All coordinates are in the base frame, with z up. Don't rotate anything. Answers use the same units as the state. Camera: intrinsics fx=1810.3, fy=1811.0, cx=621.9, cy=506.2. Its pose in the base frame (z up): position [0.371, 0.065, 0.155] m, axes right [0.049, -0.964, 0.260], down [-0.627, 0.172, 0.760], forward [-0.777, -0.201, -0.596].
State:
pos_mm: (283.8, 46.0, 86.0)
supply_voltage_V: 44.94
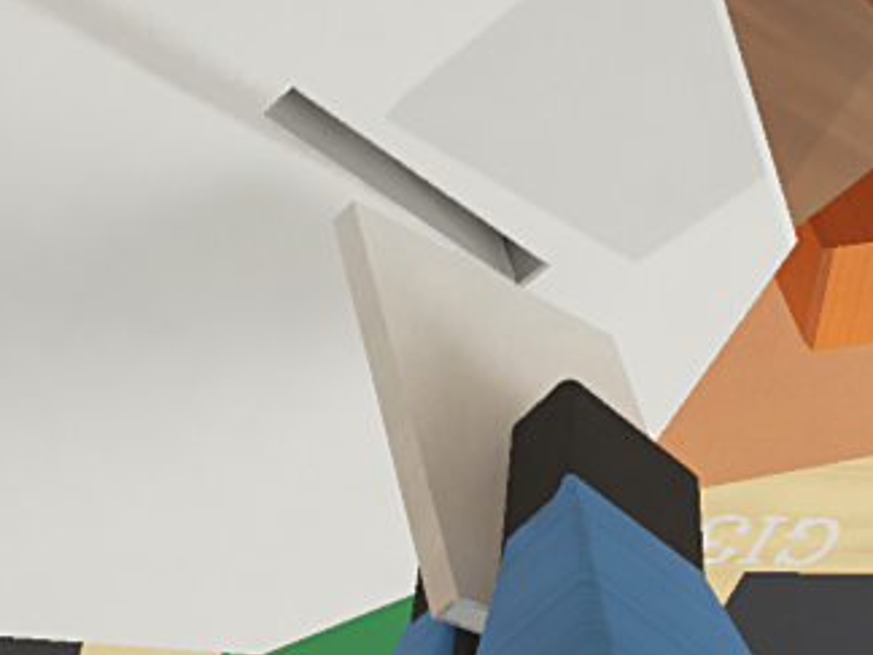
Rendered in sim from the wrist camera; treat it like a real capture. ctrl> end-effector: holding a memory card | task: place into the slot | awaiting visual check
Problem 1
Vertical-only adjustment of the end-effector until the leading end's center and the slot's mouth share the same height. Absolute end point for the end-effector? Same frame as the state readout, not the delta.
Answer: (283.8, 46.0, 81.2)
